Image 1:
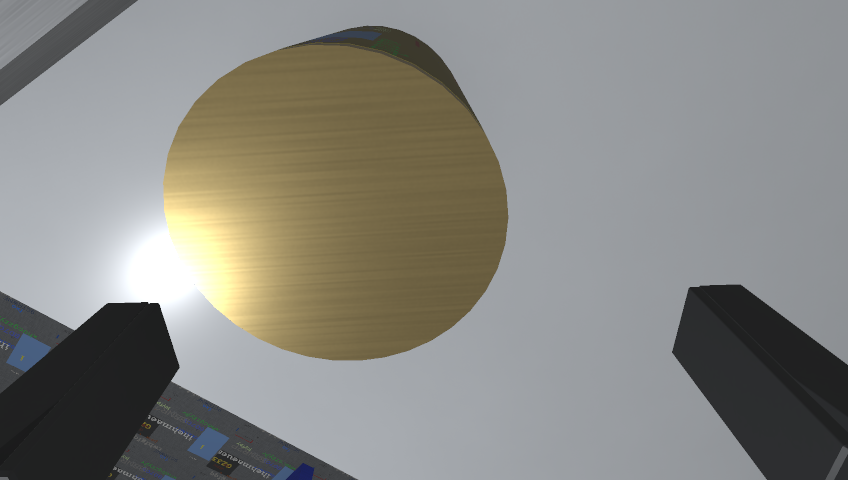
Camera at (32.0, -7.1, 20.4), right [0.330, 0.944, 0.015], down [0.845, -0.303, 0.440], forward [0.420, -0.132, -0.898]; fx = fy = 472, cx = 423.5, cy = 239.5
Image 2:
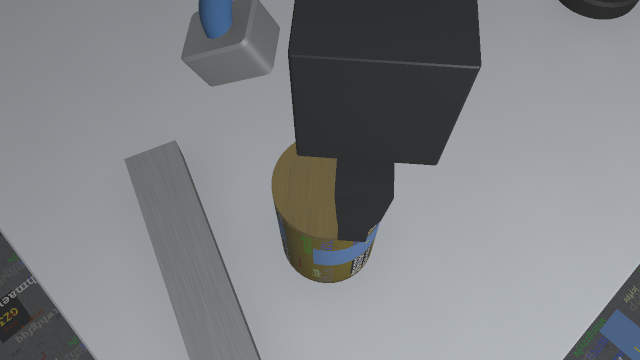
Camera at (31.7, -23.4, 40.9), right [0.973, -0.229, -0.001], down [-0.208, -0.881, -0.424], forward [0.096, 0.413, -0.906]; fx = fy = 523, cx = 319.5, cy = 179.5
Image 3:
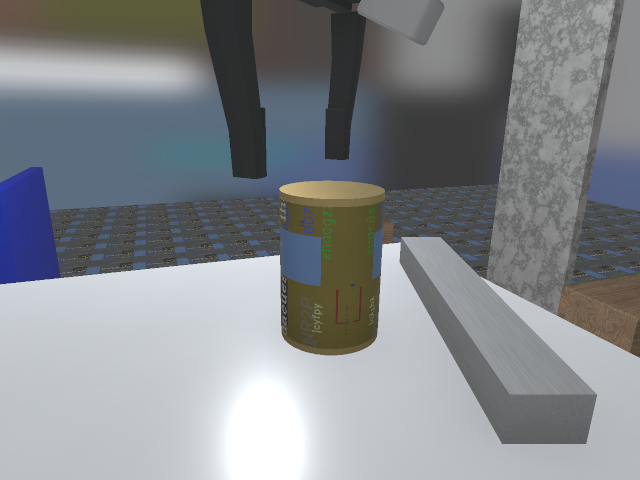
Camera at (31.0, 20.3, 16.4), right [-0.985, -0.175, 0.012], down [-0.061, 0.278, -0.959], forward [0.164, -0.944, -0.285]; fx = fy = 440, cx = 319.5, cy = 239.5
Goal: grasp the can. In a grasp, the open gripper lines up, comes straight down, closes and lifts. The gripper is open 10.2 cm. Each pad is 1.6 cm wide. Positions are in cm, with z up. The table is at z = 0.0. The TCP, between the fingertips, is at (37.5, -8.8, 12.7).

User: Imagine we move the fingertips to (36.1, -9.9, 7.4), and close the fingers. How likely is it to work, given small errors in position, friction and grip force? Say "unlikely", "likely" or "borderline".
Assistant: likely

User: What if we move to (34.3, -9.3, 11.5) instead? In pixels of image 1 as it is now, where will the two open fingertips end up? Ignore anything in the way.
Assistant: (86, 182) and (609, 167)

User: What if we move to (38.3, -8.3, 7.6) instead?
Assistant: (279, 249) and (615, 239)

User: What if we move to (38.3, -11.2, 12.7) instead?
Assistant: (95, 394) and (570, 379)

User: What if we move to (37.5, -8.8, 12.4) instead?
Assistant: (179, 328) and (672, 313)

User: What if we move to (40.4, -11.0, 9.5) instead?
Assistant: (210, 365) and (559, 355)

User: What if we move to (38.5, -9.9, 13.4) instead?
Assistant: (133, 412) and (647, 396)
